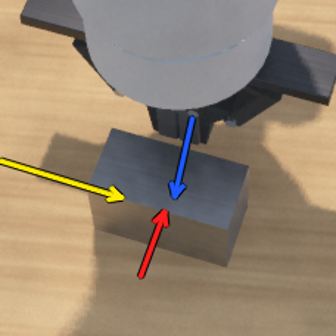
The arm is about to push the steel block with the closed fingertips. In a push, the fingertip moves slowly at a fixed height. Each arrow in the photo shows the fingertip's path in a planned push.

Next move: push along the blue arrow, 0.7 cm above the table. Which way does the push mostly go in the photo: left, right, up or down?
down

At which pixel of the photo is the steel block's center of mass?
(169, 198)

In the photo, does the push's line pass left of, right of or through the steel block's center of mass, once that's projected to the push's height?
Through it

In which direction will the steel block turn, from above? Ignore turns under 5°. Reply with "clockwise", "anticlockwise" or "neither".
neither
